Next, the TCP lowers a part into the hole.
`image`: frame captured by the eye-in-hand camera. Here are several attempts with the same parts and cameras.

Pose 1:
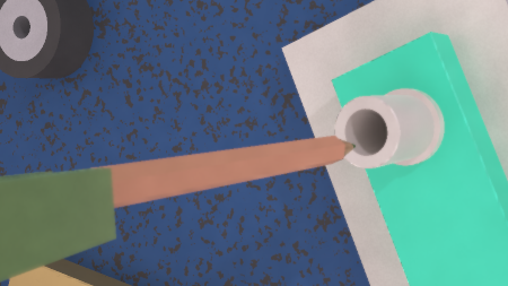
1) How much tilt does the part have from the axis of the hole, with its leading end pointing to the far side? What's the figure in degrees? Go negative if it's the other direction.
-3
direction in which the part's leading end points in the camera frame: [0.39, -0.01, 0.92]

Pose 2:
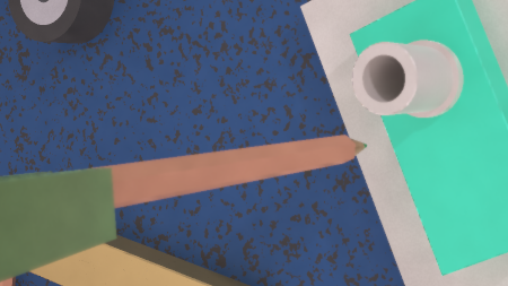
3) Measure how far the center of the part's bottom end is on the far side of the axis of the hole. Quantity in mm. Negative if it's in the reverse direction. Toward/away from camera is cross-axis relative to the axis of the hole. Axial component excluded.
+3.2
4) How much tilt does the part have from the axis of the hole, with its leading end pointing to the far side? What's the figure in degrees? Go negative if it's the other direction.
-3
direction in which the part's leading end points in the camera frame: [0.42, -0.01, 0.91]

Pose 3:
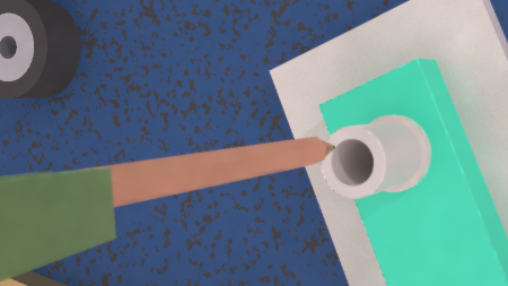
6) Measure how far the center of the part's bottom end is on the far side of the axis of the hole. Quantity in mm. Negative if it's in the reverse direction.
+1.4
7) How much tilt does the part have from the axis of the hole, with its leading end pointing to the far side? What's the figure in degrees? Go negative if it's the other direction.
+1
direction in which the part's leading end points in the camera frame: [0.33, 0.00, 0.95]

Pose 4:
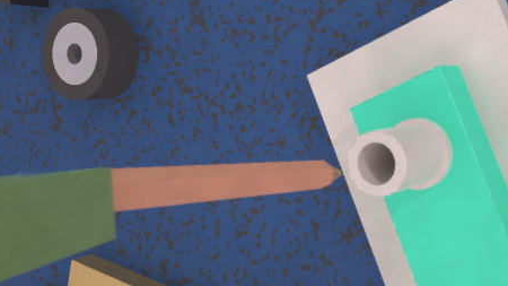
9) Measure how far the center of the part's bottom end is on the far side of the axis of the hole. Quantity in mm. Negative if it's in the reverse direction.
-4.2
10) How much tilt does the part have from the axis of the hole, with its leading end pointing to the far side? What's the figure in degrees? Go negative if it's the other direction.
+5
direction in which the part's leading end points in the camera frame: [0.35, 0.07, 0.93]

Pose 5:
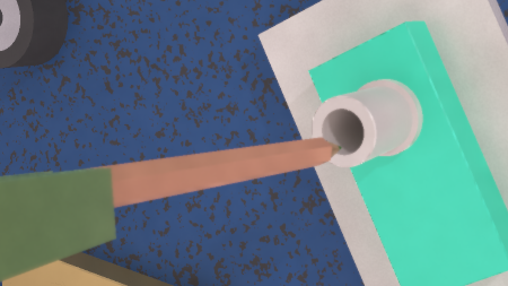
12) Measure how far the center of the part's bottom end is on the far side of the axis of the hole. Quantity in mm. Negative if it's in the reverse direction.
-1.0
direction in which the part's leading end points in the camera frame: [0.34, 0.00, 0.94]

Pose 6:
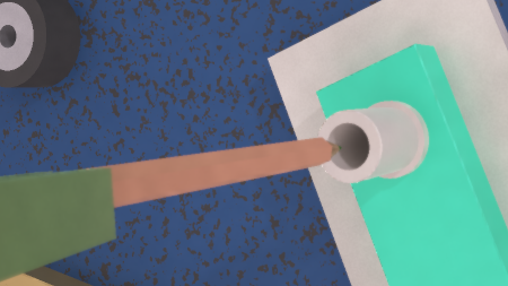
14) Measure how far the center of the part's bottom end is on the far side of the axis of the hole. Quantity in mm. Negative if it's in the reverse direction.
0.0
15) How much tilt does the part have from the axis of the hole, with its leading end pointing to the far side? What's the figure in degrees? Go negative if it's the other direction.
0
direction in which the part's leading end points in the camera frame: [0.34, 0.00, 0.94]

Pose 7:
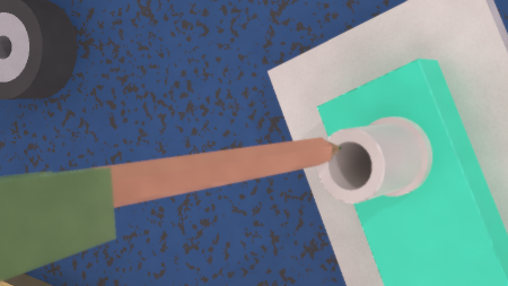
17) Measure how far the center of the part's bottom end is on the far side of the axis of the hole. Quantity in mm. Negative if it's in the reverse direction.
+1.9
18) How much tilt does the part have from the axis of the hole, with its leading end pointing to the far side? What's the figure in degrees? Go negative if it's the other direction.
0
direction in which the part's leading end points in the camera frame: [0.34, 0.00, 0.94]

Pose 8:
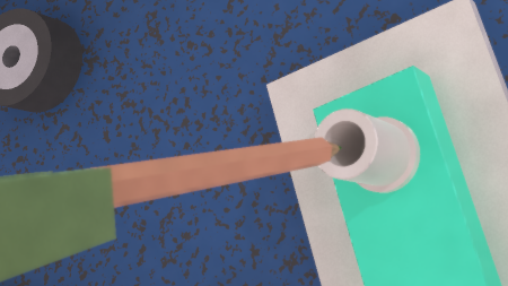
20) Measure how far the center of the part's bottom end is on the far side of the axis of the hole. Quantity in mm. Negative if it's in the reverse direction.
-4.3
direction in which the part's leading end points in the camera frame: [0.34, 0.00, 0.94]
